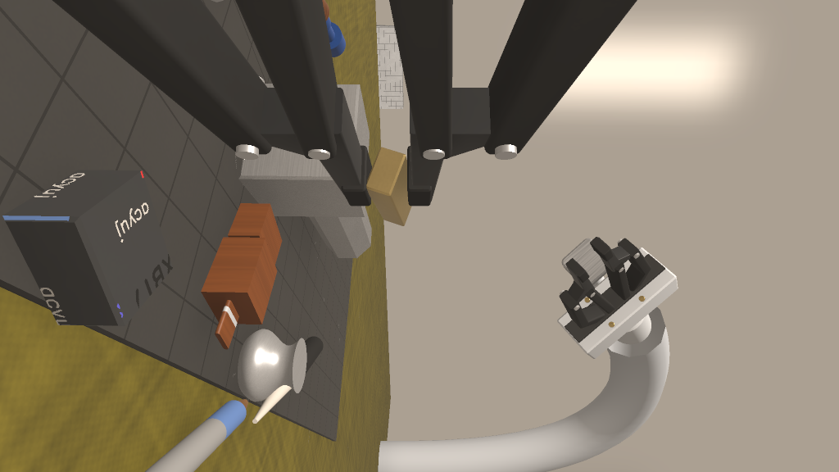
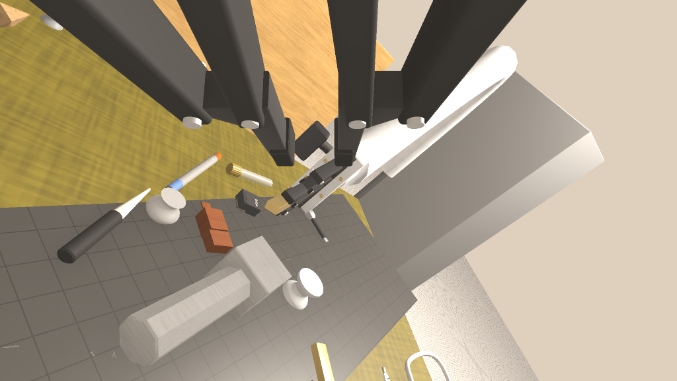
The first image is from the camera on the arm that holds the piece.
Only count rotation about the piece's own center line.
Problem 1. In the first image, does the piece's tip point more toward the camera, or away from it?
Away
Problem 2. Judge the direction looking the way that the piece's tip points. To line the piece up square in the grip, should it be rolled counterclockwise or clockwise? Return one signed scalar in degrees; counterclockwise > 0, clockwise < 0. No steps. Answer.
+19.8
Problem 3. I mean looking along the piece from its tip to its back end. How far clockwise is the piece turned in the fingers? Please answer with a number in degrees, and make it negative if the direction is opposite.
-19.8
